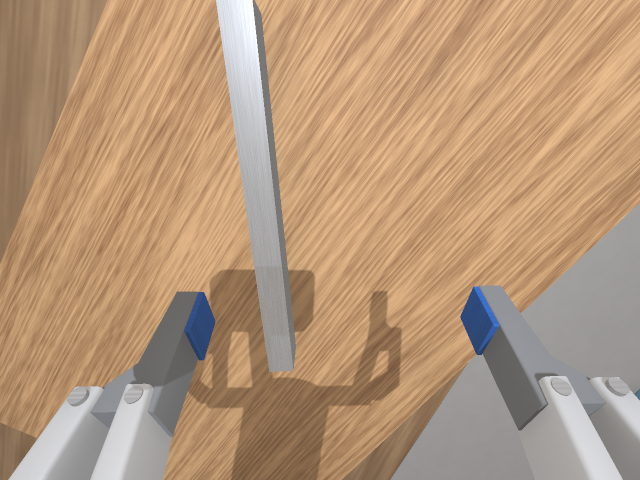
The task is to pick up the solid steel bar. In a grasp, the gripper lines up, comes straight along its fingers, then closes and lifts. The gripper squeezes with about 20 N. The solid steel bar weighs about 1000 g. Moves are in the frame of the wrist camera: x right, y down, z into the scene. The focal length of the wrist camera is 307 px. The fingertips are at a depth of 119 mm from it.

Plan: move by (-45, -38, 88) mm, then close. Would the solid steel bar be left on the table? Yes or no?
No

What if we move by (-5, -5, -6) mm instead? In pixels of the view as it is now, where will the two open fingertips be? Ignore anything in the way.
(190, 298) and (459, 292)

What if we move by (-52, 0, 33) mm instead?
(131, 292) and (330, 288)

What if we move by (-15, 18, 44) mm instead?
(211, 322) and (398, 318)

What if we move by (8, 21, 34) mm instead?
(250, 335) and (449, 331)
